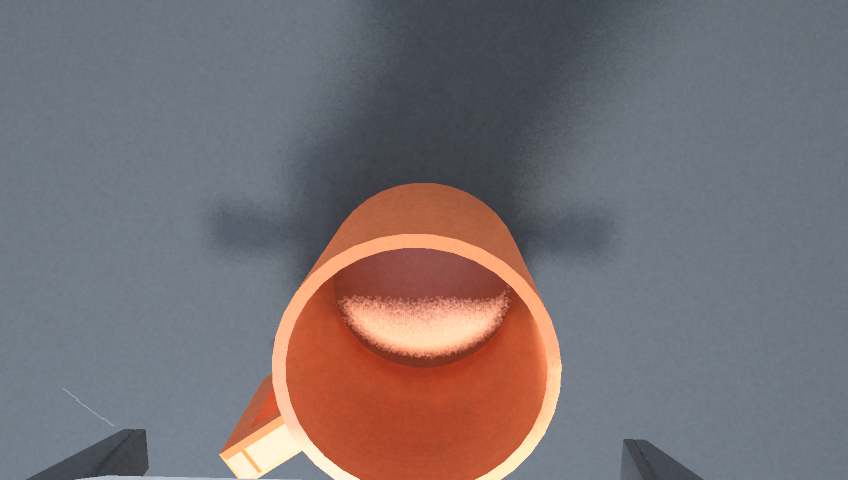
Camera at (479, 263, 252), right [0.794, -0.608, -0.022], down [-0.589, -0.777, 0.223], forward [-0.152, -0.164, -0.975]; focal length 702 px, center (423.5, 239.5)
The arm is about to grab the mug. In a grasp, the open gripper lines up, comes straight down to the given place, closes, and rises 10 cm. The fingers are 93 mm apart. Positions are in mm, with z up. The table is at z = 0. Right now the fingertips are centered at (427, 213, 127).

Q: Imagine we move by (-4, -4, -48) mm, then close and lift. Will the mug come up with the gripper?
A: Yes.

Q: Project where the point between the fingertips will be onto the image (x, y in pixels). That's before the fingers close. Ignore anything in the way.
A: (395, 377)
